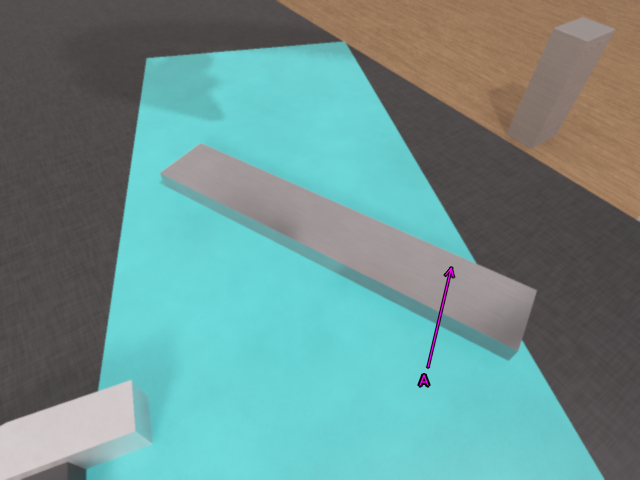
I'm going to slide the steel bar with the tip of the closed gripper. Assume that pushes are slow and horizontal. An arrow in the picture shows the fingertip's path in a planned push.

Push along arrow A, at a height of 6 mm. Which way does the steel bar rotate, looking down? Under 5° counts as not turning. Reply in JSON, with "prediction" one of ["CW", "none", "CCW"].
{"prediction": "CCW"}
